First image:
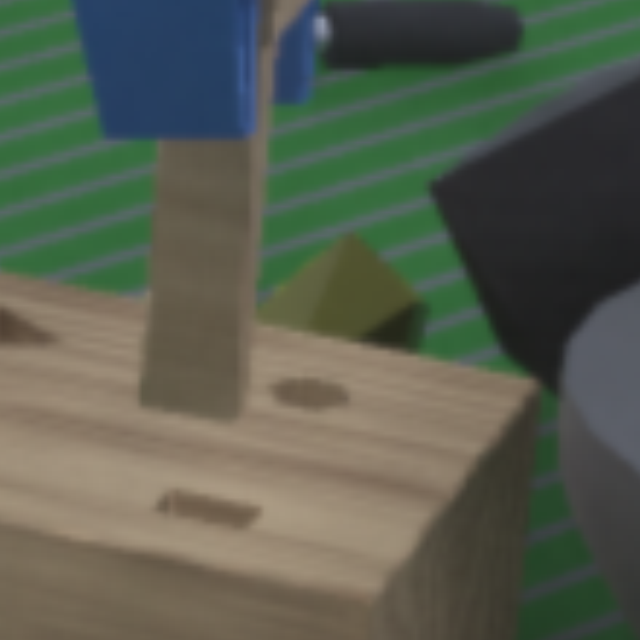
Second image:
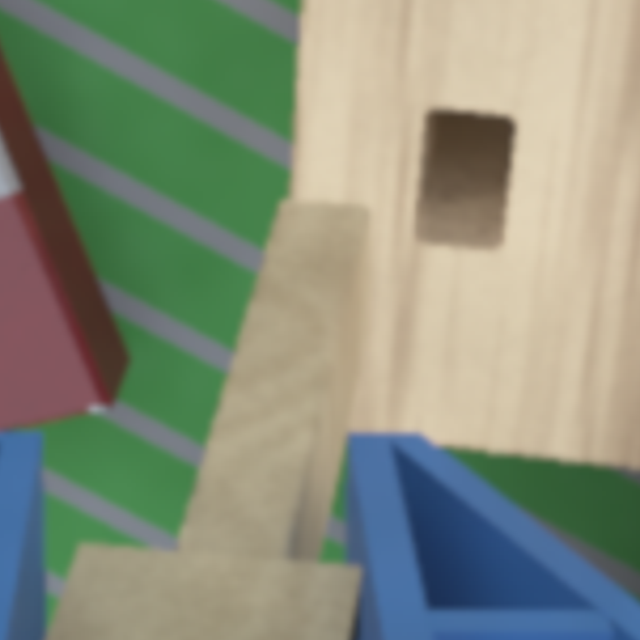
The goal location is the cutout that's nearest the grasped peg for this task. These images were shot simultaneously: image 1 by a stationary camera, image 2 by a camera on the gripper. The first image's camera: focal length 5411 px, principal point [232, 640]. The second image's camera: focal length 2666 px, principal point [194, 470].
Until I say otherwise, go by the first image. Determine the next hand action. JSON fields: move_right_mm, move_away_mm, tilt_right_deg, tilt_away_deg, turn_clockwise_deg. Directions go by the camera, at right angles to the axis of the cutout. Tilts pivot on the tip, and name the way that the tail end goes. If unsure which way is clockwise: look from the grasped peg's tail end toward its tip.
{"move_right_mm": 1.9, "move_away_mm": 6.2, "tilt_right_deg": 0, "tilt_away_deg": 0, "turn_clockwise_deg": 3}
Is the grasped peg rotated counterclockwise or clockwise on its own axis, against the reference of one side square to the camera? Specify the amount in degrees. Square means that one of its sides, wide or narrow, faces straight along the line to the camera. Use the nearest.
Unclear from this view: somewhere between 34° clockwise and 7° clockwise. A closer look or another angle would help.
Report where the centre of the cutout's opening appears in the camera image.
[208, 509]
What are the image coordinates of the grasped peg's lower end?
[193, 404]
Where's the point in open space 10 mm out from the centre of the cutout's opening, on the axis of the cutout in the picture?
[216, 403]
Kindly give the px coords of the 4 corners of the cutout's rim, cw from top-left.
[171, 487], [265, 508], [245, 530], [150, 510]
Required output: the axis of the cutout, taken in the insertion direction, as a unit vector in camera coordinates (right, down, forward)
[-0.07, 0.89, 0.44]
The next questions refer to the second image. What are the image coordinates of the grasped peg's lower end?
[324, 272]
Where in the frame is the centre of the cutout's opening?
[464, 180]
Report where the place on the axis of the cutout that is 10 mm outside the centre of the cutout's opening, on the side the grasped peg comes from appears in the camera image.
[449, 263]
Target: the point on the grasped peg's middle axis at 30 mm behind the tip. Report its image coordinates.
[240, 596]
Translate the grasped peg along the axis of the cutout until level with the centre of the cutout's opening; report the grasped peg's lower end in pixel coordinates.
[351, 168]
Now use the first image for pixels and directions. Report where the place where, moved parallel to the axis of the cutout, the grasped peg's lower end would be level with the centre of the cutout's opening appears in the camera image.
[183, 538]
